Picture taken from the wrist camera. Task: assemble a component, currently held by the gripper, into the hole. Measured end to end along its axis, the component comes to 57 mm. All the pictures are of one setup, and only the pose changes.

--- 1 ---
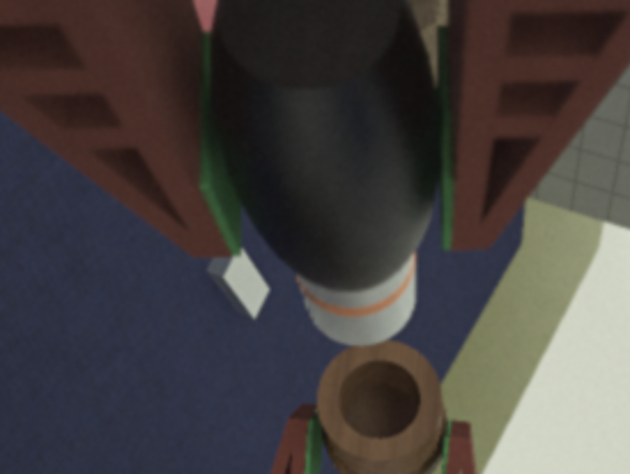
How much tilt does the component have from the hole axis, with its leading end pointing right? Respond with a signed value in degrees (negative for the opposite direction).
0
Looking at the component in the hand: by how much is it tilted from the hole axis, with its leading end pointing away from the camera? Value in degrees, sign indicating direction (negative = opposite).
0

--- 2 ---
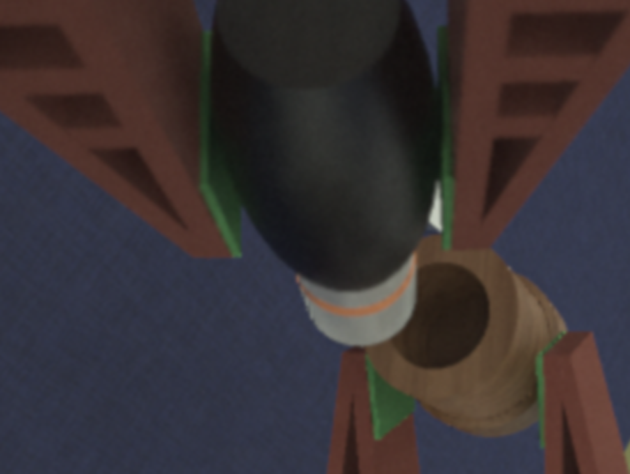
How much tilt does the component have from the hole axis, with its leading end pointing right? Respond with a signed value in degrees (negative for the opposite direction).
-20
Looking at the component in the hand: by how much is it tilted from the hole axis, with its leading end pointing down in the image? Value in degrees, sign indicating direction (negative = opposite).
5

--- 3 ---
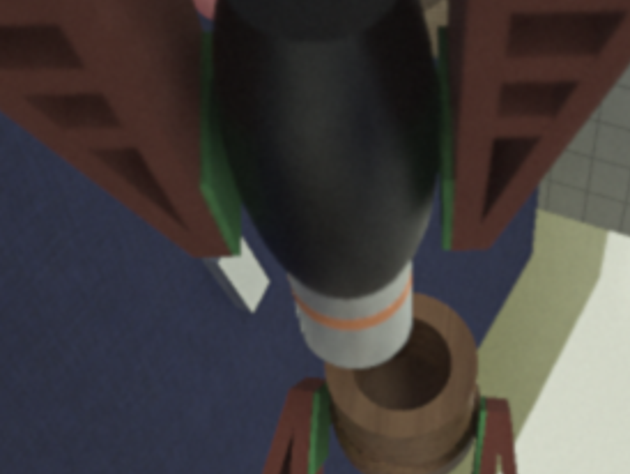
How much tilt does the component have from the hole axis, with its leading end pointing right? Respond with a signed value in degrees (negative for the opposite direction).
-2
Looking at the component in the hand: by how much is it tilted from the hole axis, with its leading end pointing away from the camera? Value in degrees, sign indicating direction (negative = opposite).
-5

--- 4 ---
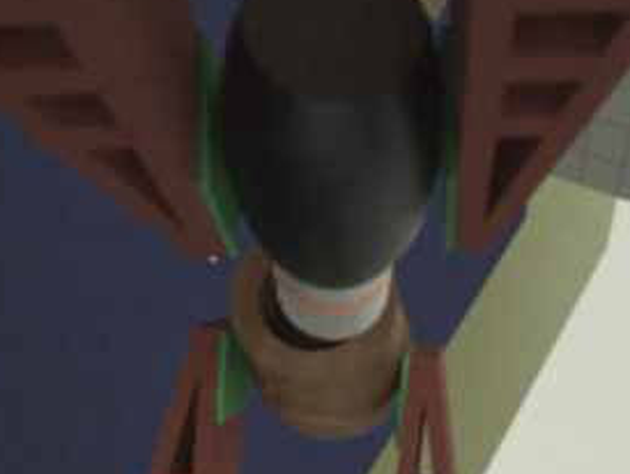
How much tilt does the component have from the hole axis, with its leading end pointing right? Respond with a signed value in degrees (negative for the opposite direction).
-5
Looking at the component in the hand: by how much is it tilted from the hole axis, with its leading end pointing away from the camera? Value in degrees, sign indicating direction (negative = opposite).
4

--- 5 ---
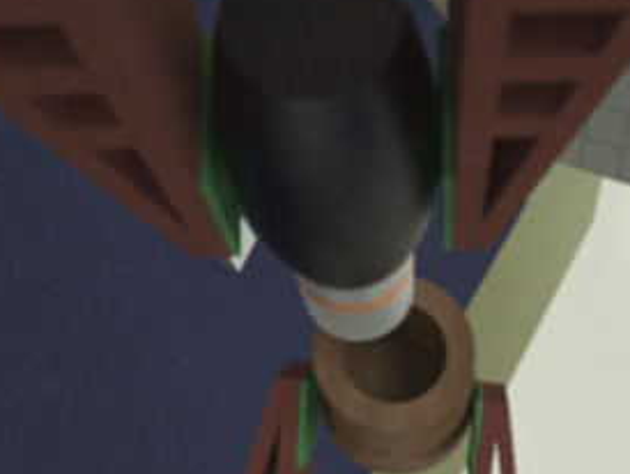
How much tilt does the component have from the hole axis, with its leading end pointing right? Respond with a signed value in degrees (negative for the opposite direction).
0
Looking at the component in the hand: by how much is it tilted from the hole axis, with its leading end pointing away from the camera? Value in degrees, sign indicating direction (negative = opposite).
0

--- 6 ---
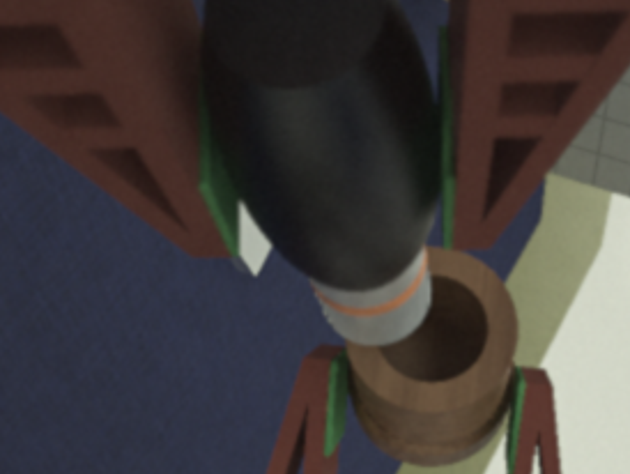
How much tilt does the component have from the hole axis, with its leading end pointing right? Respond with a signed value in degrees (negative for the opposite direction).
3
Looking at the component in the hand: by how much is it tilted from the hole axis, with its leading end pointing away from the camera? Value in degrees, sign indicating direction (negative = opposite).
0

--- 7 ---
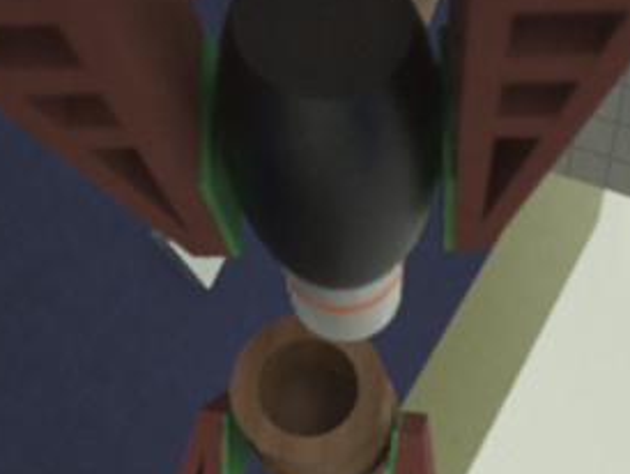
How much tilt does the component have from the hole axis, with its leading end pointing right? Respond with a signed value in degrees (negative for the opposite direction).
-3

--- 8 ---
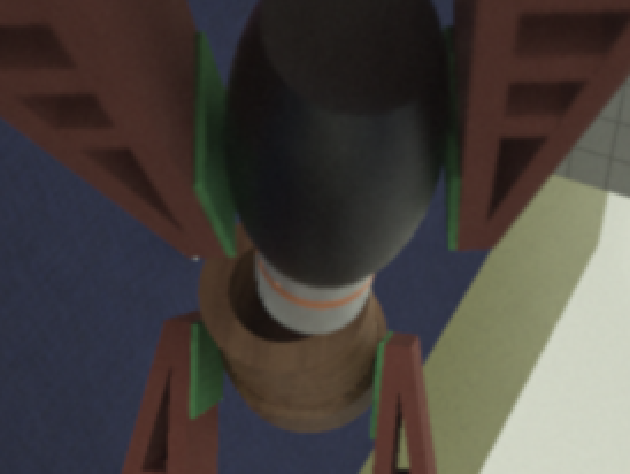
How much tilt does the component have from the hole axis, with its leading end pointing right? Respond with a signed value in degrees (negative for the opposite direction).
-9
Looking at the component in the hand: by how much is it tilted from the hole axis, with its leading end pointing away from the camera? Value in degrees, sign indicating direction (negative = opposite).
7
